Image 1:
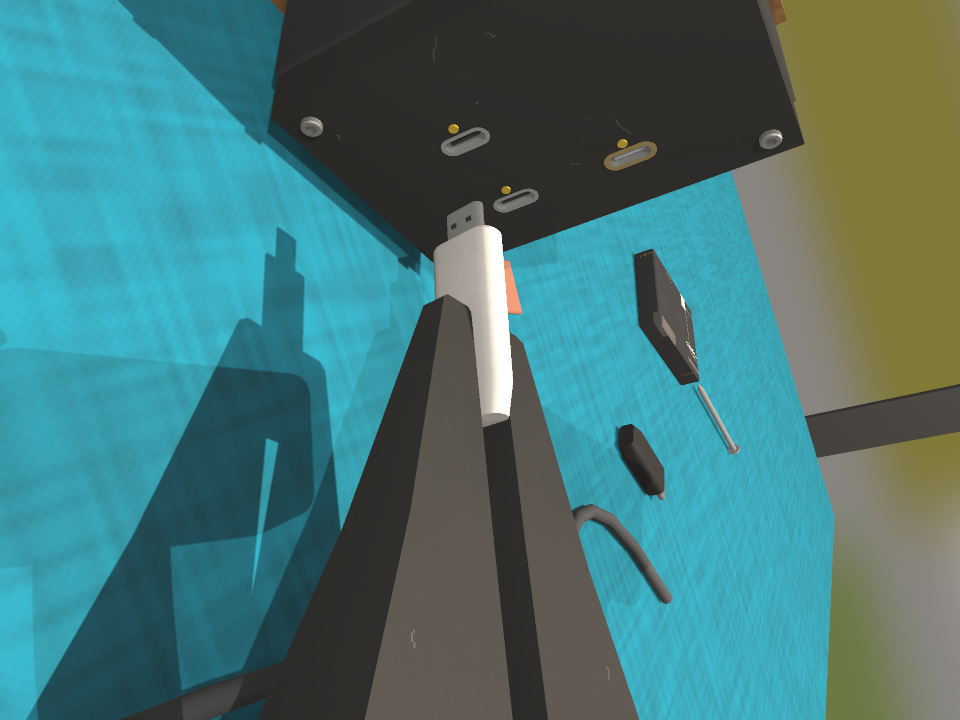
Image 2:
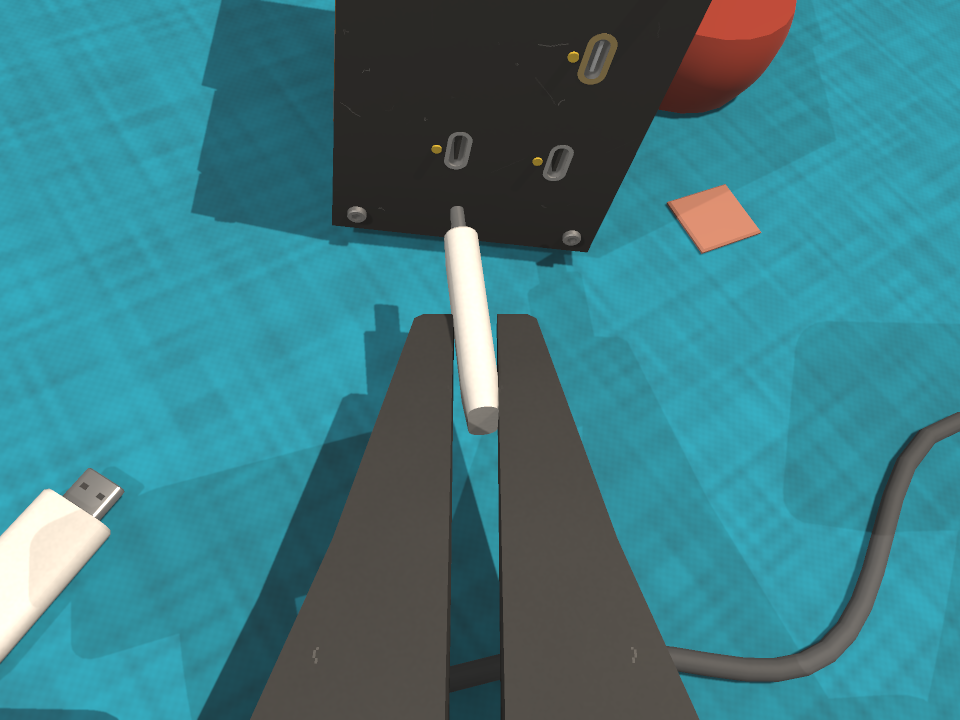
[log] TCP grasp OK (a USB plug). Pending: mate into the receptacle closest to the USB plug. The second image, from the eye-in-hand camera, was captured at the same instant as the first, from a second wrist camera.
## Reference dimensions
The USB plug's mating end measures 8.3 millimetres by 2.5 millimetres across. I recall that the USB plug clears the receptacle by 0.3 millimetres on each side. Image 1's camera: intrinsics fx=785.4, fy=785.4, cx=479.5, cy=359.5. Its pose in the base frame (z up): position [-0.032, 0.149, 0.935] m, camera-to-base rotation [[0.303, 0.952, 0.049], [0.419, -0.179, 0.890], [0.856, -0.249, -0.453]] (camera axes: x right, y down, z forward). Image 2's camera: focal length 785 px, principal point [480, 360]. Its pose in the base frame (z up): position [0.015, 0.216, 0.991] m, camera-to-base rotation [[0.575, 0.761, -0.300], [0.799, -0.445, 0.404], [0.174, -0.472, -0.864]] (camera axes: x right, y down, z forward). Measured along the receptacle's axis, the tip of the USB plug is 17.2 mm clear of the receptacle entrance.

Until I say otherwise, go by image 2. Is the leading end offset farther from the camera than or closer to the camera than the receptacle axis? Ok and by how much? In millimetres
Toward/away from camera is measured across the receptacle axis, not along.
0.0 mm
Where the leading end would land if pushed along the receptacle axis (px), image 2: [458, 151]
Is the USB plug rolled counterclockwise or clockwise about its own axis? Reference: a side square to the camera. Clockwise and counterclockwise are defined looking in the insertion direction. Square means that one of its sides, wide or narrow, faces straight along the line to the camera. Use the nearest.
Clockwise
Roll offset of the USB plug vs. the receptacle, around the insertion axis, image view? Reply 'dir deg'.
ccw 10
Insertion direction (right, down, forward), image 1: [0.00, -0.88, 0.48]
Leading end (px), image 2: [457, 218]
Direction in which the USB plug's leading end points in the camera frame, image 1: [-0.06, -0.92, 0.38]
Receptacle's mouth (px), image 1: [465, 142]
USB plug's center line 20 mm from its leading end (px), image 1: [470, 304]
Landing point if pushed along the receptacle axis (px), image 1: [465, 142]
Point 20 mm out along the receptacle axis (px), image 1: [464, 221]
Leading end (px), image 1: [464, 210]
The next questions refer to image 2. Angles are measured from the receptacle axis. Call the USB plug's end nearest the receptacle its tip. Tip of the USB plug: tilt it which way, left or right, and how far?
7° to the right
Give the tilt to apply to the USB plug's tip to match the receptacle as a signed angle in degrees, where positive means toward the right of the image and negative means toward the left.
+7°
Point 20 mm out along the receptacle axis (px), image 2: [456, 230]
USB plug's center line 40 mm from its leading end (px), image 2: [481, 409]
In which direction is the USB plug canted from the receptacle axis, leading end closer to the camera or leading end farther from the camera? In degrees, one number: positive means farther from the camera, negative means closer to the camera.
-1
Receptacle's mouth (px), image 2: [458, 151]
